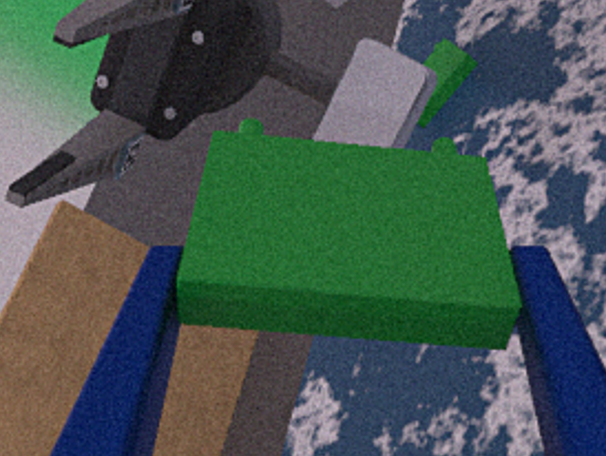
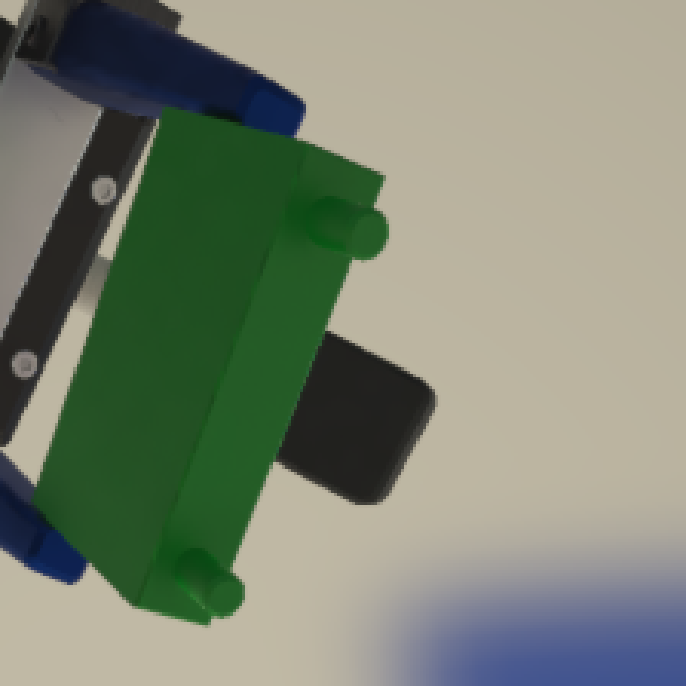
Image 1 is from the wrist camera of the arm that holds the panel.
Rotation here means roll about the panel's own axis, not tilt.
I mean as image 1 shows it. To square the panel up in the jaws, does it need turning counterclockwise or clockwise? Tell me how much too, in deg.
Counterclockwise, 6.7°

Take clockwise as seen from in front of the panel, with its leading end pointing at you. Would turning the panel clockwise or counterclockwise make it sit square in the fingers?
Clockwise
